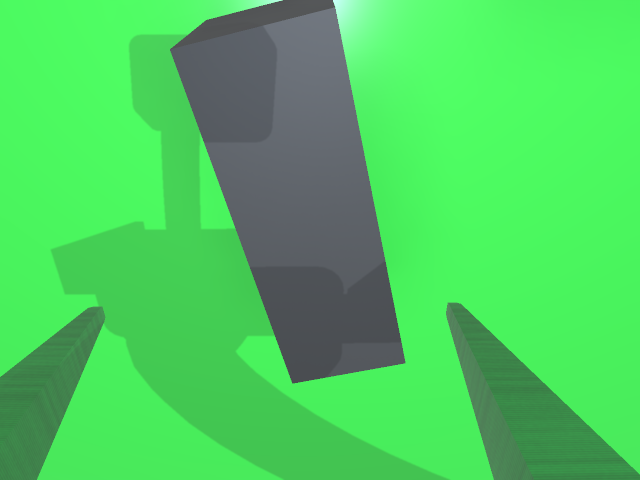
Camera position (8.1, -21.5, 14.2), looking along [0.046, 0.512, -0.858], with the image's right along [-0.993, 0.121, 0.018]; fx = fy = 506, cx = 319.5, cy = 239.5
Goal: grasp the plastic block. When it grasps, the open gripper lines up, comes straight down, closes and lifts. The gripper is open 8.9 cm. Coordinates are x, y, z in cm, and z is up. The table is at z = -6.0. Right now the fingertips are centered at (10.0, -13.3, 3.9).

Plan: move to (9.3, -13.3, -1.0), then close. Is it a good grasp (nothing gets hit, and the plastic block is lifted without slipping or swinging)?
Yes.

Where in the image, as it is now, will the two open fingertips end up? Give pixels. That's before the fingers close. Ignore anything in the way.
(173, 218) and (434, 216)
